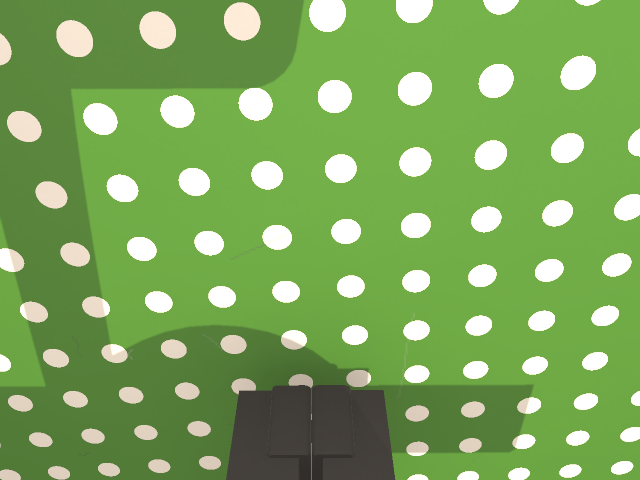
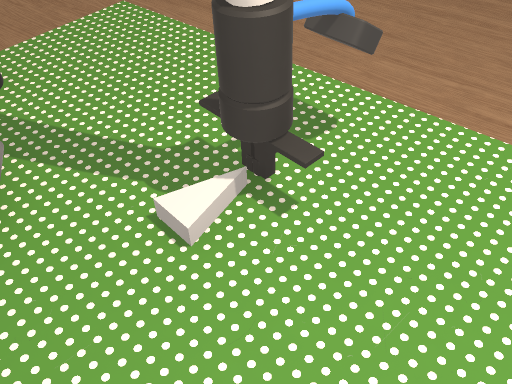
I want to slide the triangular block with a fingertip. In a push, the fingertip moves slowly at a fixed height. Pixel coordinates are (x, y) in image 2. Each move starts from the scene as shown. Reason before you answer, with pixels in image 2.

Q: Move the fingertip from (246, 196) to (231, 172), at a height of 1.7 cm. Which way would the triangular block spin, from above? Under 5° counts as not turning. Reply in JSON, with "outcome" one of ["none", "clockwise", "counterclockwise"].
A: Center of mass: (198, 205)
Looking along the push, its line passes 4.0 cm right of the center of mass.
Pushing on the right turns it counterclockwise.
Answer: {"outcome": "counterclockwise"}

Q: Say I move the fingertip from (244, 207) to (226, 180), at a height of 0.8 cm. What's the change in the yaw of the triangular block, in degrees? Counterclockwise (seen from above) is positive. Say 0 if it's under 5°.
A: Center of mass: (198, 205)
Looking along the push, its line passes 3.6 cm right of the center of mass.
Pushing on the right turns it counterclockwise.
Answer: 33
